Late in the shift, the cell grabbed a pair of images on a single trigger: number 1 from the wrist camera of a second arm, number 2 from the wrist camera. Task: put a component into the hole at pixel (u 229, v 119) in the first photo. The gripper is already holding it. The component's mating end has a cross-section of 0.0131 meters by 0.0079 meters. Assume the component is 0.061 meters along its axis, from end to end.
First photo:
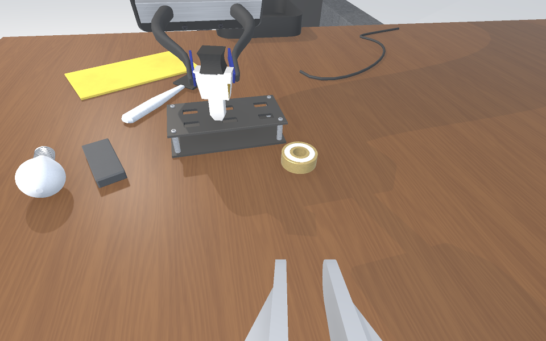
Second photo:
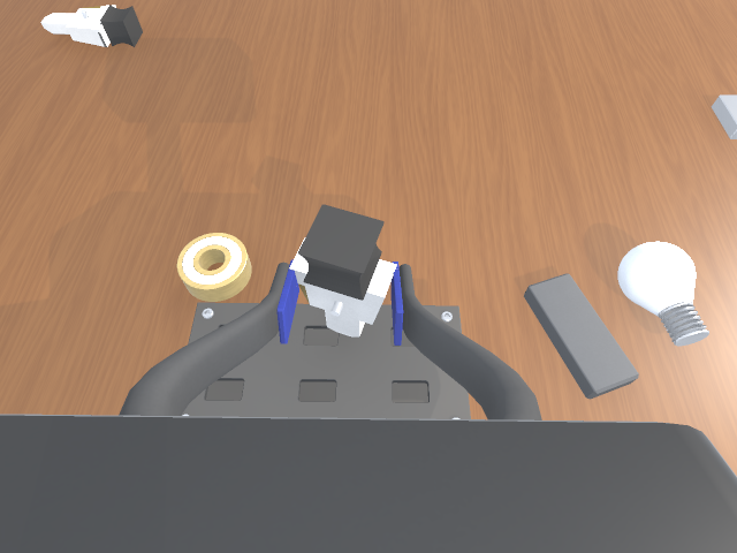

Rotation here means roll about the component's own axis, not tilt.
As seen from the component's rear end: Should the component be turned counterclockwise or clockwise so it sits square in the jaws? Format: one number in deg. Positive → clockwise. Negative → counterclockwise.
-18.3

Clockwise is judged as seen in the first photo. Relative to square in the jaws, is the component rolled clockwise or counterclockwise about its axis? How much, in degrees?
clockwise, 18.3 degrees

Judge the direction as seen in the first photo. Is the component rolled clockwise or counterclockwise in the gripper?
clockwise

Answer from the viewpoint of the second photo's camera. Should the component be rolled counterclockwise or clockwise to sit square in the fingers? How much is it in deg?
counterclockwise, 18.3 degrees
